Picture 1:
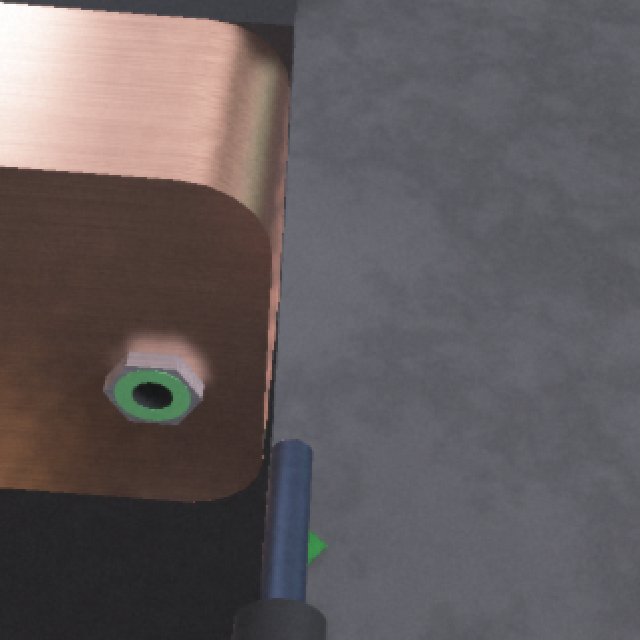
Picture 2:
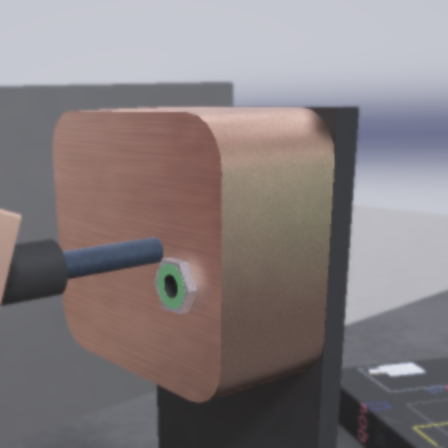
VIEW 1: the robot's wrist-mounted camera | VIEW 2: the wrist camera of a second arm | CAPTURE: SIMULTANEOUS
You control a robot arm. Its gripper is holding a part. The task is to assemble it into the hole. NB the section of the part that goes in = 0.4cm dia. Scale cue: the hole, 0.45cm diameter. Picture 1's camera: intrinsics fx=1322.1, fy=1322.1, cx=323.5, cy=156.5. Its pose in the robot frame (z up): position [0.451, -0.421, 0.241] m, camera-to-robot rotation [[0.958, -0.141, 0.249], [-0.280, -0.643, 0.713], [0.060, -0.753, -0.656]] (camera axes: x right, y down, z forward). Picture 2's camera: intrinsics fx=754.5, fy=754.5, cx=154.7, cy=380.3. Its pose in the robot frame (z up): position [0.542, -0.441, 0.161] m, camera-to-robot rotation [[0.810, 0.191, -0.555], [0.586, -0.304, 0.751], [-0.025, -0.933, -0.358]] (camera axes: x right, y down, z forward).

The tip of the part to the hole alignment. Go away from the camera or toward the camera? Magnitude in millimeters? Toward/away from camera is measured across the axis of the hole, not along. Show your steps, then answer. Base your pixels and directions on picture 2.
Picture 2: tip at [158, 249], hole at [170, 286]
Picture 1: tip at [291, 447], hole at [152, 395]
Let g be the gap along the axis, d the offset away from picture 2's camera, and s the offset downward in picture 2
s ≈ -6.3 mm
In picture 2 it looks 0.8 mm out along the axis: 0.82 g + 0.57 d + 0.02 s = 0.8
In picture 1 it looks 13.8 mm across the axis (right is positive): -0.92 d + 0.4 s = 13.8
Solving: g = 13.5 mm, d = -17.7 mm
=> 17.7 mm away

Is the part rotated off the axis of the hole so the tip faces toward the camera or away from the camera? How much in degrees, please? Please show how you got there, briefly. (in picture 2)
If it were straight, the part would be seen about 56° from end-on
It's seen about 55° from end-on
Its tail end leans 56 - 55 = 1° toward the camera, so its tip points away from the camera
=> 1 degree away

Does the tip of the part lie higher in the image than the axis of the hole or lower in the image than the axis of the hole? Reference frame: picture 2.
higher
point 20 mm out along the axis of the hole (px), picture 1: [121, 560]
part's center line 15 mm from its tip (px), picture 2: [72, 264]
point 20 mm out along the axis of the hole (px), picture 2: [74, 305]
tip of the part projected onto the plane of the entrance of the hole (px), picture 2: [226, 238]
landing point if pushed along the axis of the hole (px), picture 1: [300, 340]
